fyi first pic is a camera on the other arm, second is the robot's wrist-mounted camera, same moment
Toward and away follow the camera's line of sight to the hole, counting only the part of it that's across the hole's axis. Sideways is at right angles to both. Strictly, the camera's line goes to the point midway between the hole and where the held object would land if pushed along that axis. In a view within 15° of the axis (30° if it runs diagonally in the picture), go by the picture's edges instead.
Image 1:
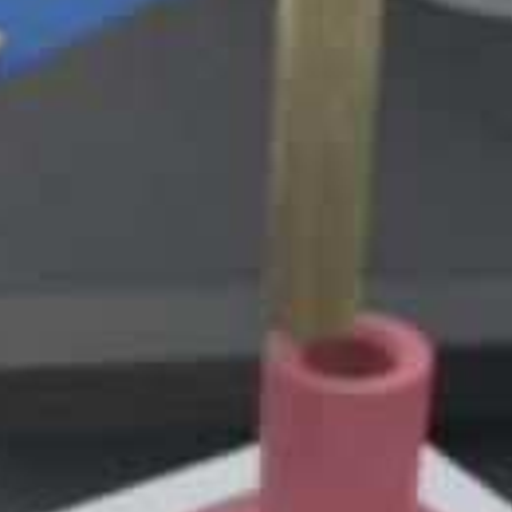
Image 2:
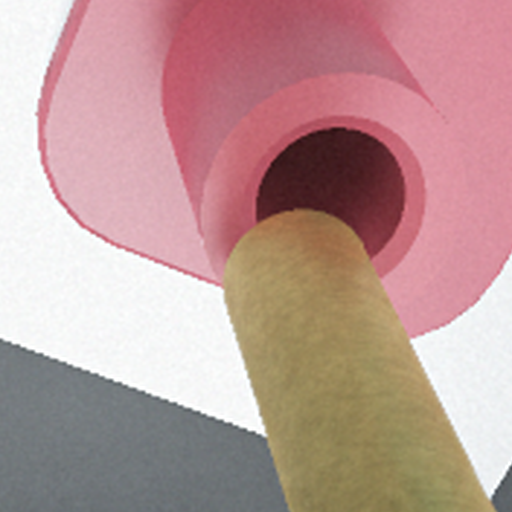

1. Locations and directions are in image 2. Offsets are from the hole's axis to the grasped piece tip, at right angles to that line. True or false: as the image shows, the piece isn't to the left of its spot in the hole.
False
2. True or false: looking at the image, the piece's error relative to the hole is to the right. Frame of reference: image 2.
False
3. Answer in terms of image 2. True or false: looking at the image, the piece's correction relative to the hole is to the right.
True
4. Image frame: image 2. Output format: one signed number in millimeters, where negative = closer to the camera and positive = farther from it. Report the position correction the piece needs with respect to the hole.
-1.5
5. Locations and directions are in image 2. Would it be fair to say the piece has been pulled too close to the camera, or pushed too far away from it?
pushed
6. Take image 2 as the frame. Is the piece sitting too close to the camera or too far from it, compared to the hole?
Too far
